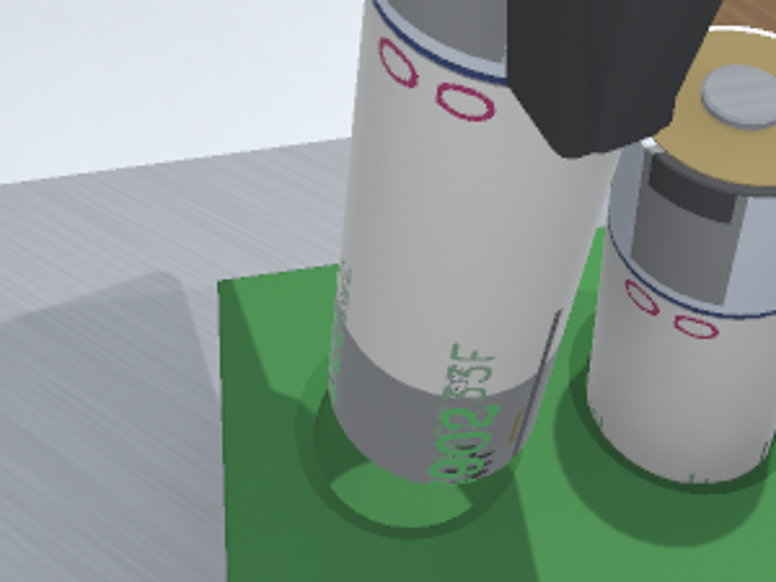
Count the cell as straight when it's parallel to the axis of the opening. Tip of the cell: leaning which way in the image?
Left

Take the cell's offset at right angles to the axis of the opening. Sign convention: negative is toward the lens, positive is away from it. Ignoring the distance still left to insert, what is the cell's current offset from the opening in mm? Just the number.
-5.3

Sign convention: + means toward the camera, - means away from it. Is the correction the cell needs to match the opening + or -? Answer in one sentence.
The correction is -.

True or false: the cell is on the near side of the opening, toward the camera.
True

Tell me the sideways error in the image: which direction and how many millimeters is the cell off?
Right, 2.8 mm

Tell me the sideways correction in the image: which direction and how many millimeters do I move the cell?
Left, 2.8 mm

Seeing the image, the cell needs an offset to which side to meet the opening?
The left
